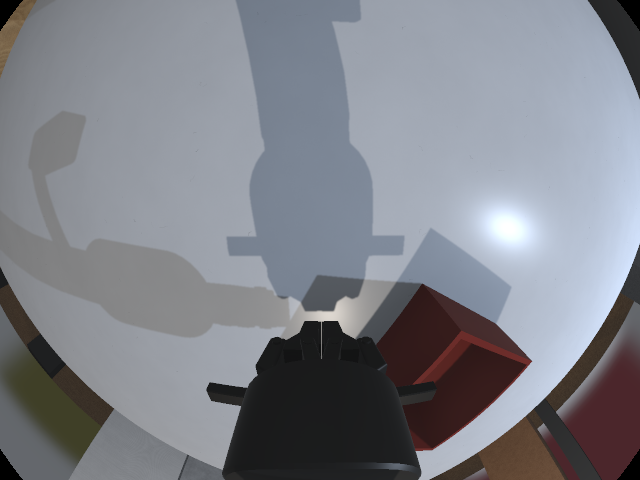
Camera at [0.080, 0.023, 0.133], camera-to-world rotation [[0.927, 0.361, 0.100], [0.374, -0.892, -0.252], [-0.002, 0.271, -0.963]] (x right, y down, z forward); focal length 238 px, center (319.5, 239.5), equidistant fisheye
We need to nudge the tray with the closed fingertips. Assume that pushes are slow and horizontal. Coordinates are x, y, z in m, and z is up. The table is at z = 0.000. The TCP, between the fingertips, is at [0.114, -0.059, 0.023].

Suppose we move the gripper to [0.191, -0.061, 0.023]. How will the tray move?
It slides, and turns clockwise by about 20° (seen from above).

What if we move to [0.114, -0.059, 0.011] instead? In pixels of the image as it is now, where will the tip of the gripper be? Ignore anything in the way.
[321, 325]

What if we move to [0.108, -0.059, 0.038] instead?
[310, 351]

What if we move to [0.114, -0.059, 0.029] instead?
[321, 342]

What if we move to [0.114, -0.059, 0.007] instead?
[321, 321]
